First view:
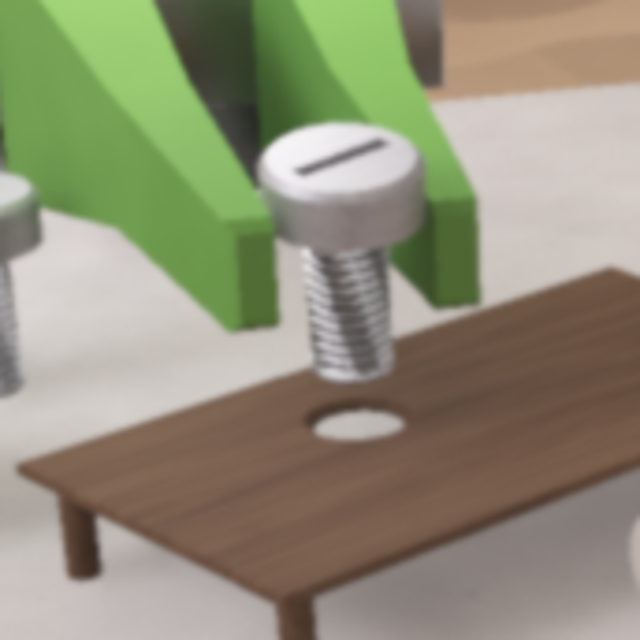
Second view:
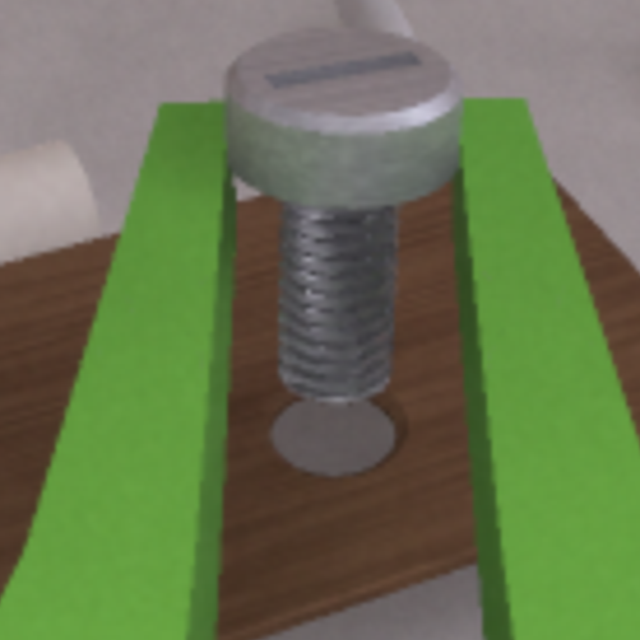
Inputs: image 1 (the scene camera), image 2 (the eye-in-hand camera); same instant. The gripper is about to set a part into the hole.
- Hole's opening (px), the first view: [358, 417]
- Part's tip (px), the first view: [352, 365]
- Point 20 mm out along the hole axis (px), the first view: [348, 289]
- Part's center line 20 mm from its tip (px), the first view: [346, 244]
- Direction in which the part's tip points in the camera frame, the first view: [-0.07, 0.84, 0.54]
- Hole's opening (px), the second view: [333, 424]
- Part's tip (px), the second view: [334, 374]
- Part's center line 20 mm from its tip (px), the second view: [340, 198]
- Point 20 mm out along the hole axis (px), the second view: [336, 273]
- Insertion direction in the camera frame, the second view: [-0.02, 0.84, 0.55]
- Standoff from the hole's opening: 0.008 m
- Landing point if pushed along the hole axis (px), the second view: [333, 431]
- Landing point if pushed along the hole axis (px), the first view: [356, 415]
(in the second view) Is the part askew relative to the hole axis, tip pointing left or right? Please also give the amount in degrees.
1 degree left
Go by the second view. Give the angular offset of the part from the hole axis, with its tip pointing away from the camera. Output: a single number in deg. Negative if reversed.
-9
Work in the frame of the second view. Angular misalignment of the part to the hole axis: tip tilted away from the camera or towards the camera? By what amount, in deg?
9 degrees towards
